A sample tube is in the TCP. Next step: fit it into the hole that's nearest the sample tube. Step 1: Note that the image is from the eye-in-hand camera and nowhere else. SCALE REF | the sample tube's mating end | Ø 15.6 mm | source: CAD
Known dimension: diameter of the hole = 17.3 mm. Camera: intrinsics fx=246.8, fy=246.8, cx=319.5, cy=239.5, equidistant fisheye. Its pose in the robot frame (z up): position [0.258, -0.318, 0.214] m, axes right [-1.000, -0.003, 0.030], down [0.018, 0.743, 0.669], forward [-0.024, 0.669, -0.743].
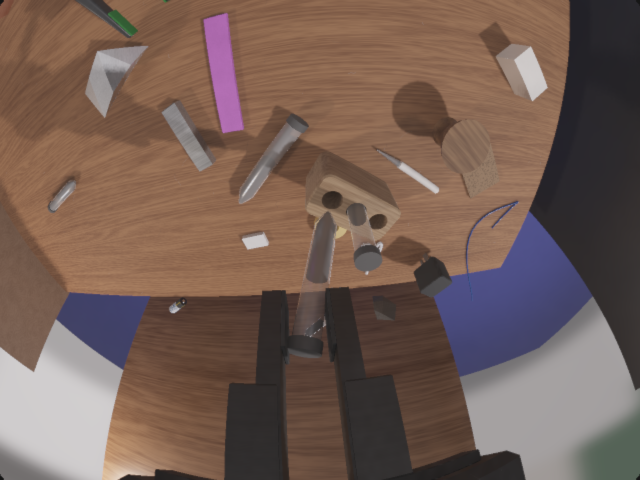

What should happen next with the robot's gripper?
Tilt the sample tube's rear end 11 degrees right and 6 degrees to the near side, pivoting on its tip. Move the sample tube 4 mm right. Then guide it straight in.

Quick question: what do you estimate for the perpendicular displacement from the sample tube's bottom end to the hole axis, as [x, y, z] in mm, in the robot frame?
[-4.4, -0.1, 0.0]

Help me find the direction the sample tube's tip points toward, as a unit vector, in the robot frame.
[-0.17, -0.13, -0.98]

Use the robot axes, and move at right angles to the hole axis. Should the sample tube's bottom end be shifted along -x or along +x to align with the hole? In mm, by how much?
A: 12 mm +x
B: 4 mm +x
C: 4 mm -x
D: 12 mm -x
C

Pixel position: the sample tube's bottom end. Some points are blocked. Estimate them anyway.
(328, 212)

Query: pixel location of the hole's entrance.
(332, 200)

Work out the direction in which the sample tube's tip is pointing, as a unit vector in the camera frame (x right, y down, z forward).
[0.14, -0.75, 0.64]

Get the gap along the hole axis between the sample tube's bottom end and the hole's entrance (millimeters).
16 mm

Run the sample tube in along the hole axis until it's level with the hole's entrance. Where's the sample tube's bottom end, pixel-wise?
(327, 200)

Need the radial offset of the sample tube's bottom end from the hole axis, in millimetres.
4 mm
